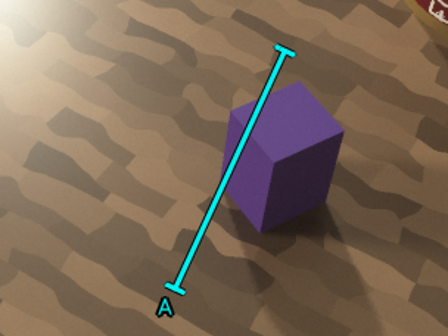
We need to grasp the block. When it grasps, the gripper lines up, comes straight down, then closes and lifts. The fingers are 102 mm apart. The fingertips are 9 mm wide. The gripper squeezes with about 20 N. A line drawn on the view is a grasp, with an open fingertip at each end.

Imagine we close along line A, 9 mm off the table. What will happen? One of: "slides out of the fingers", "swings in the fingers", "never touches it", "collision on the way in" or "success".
slides out of the fingers
